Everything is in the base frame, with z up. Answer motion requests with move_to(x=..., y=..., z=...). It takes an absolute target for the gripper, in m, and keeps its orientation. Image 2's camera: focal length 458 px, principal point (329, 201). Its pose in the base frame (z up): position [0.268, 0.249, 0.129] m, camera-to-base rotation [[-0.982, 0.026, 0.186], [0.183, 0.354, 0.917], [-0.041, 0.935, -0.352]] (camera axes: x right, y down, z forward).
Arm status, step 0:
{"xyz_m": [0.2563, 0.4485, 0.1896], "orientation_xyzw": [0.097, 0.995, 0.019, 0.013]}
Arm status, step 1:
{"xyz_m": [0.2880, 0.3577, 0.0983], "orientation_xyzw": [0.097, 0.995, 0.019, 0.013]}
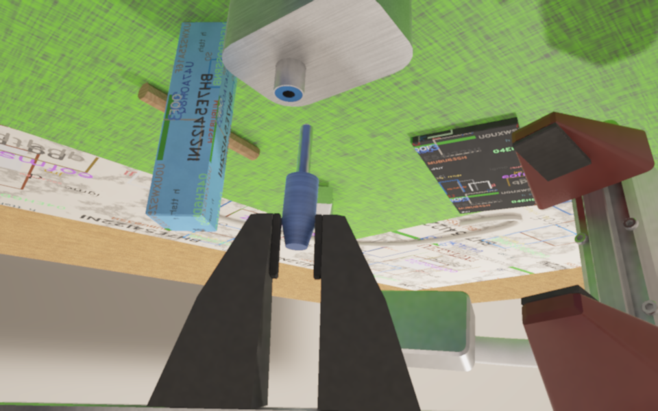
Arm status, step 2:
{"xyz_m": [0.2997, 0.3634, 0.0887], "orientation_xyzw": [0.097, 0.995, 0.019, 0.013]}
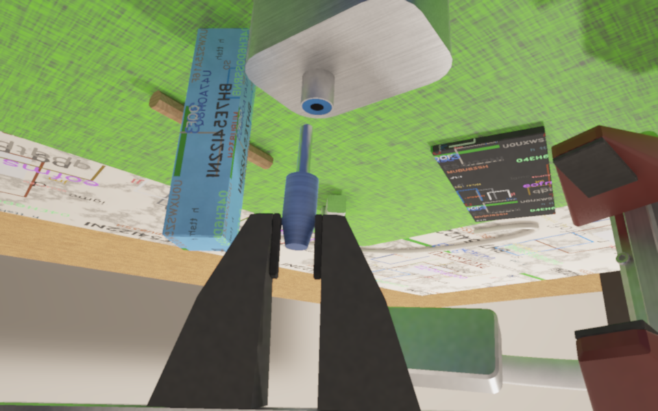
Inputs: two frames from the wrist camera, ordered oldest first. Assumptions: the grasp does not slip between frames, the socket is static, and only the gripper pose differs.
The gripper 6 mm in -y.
move_to(x=0.2997, y=0.3574, z=0.0887)

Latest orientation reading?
[0.097, 0.995, 0.019, 0.013]
